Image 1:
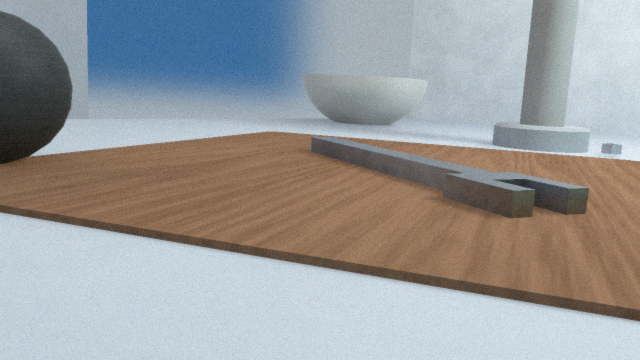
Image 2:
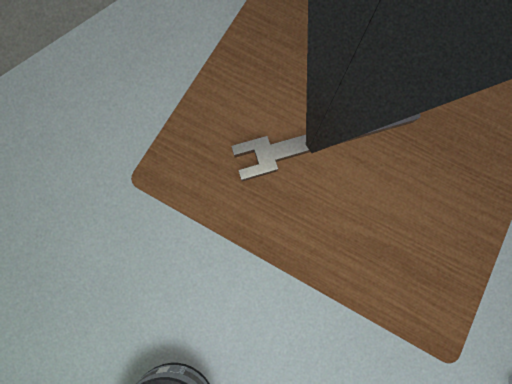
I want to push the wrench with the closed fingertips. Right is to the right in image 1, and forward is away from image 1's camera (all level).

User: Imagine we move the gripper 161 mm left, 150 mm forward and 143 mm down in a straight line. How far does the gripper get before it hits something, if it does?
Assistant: All the way
